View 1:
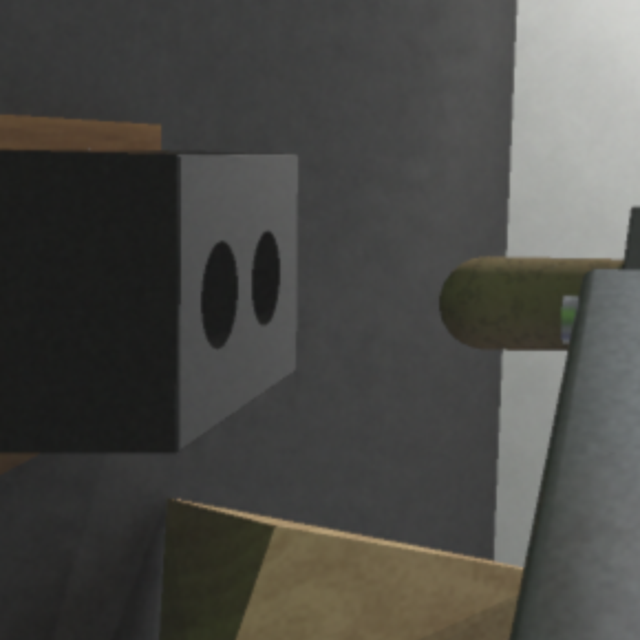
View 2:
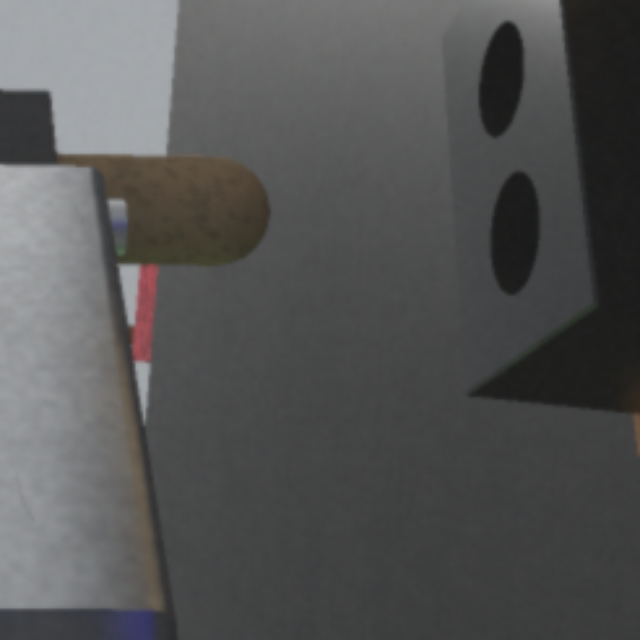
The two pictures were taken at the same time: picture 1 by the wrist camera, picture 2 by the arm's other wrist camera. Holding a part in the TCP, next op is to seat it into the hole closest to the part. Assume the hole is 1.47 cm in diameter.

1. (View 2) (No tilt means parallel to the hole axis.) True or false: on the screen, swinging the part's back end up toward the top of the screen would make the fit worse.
False

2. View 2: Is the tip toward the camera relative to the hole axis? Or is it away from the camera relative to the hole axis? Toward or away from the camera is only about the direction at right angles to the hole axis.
toward

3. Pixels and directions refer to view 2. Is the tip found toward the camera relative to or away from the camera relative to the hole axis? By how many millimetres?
toward, 0.7 mm

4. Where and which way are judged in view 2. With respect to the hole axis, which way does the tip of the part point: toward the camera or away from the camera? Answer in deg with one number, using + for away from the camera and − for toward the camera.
2
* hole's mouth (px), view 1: (220, 294)
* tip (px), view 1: (440, 302)
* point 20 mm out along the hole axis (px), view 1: (371, 297)
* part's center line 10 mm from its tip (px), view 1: (513, 303)
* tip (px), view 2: (267, 211)
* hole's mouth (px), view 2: (514, 232)
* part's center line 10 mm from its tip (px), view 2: (183, 210)
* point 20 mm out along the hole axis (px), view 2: (345, 215)
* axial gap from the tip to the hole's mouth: 29.4 mm
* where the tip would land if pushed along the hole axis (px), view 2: (516, 237)
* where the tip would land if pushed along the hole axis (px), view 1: (218, 298)
